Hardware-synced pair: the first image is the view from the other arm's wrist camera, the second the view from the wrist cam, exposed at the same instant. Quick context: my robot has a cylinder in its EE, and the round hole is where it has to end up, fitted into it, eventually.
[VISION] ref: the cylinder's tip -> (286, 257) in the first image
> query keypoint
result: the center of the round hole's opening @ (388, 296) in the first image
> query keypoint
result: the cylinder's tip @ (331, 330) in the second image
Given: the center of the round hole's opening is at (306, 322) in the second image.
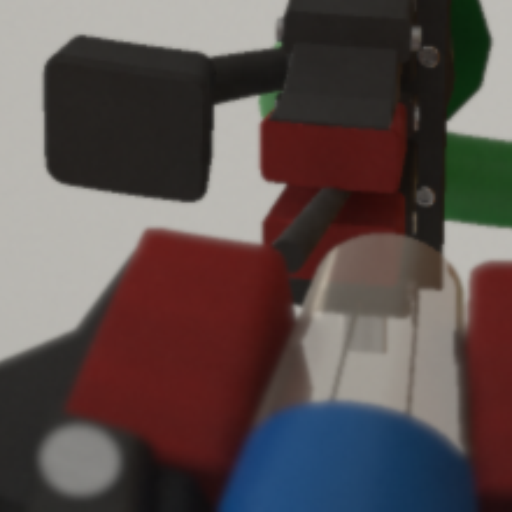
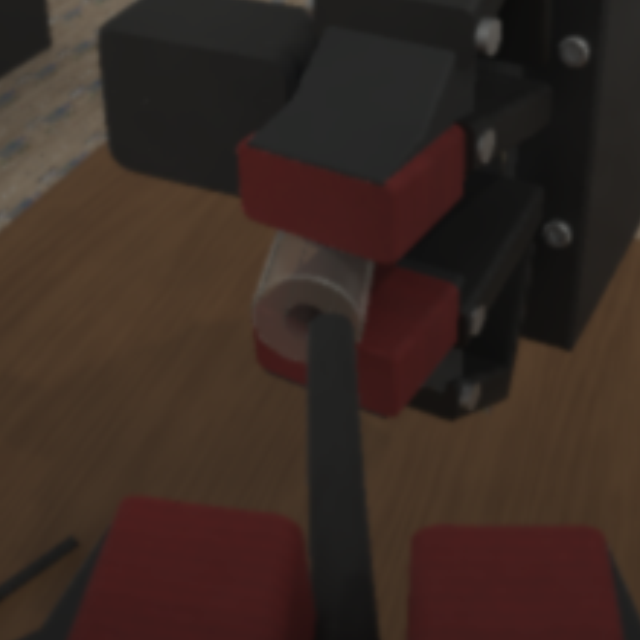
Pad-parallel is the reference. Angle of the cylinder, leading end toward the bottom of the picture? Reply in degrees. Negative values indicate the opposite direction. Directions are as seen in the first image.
-8

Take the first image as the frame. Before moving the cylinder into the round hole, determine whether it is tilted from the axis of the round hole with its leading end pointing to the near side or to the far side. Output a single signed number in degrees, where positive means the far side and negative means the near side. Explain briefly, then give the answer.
Leading end at (286, 257)
30 mm back along its center line: (328, 202)
If it were straight, that would be at (327, 178)
The difference has a component of 22.3 px to the far side
At about 5.73 px/mm, that's 22.3 / 5.73 = 3.9 mm
Its tail end leans asin(3.9 / 30) = 7° that way, so its leading end points to the near side
Answer: -7

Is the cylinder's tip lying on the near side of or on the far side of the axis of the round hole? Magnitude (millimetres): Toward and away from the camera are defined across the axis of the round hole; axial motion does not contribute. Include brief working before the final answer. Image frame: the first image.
The first image: leading end at (286, 257), round hole at (388, 296)
The second image: leading end at (331, 330), round hole at (306, 322)
Let g be the gap along the axis, d the offset away from the first image's camera, and s the offset to the right in the first image
s ≈ -10.9 mm
In the first image it looks 2.0 mm out along the axis: 0.48 g - 0.86 d - 0.14 s = 2.0
In the second image it looks 2.4 mm across the axis (right is positive): 0.85 d + 0.52 s = 2.4
Solving: g = 18.0 mm, d = 9.5 mm
Answer: 9.5 mm to the far side

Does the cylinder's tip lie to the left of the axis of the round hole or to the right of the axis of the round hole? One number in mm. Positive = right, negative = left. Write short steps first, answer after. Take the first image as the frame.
Leading end at (286, 257), round hole at (388, 296)
Gap along the axis ≈ 18.0 mm
Pushed straight in, it lands at (246, 331)
Its miss has a component of 122.1 px left
Scale that way ≈ 11.2 px/mm
Offset = 122.1 / 11.2 = 10.9 mm
Answer: -10.9

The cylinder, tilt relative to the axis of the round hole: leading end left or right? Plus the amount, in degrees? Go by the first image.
3° left

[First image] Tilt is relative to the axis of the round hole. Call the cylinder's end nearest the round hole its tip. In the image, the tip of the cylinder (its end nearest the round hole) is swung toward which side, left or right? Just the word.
left

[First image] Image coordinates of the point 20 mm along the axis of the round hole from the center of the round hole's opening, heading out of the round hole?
(402, 217)

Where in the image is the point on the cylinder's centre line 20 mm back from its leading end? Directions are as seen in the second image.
(336, 490)

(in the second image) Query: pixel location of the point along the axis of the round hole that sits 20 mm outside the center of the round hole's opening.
(277, 440)

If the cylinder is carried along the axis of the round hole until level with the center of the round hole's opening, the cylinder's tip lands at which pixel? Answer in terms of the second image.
(352, 230)

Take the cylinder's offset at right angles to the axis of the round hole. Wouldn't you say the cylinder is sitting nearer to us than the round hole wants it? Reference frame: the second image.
Yes

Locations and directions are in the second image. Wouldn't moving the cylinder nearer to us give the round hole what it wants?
No
